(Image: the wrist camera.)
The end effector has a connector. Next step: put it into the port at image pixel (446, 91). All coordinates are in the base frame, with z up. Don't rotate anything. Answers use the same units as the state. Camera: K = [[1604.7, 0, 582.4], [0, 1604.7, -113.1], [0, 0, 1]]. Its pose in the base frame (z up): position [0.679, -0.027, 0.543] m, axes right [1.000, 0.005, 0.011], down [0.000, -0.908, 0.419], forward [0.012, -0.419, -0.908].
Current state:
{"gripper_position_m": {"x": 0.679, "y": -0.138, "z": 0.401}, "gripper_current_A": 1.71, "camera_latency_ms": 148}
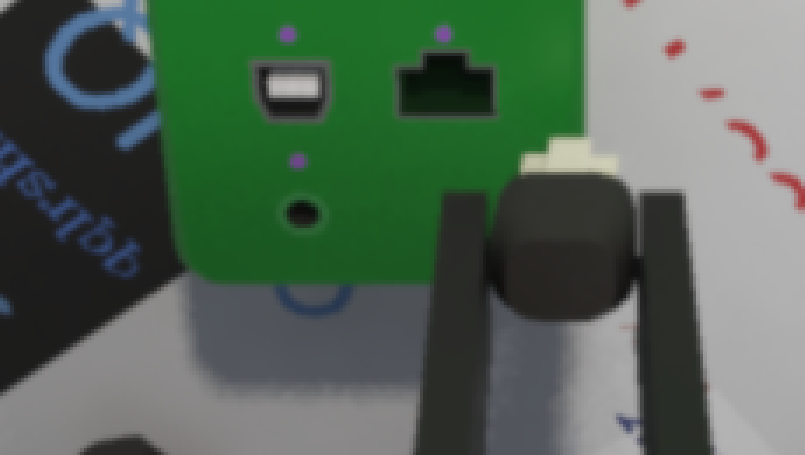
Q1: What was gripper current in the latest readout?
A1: 1.71 A
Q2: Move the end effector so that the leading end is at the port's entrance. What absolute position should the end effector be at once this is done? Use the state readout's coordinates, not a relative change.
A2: {"x": 0.663, "y": -0.130, "z": 0.393}
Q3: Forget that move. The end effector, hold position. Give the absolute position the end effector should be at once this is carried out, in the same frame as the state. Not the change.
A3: {"x": 0.679, "y": -0.138, "z": 0.401}
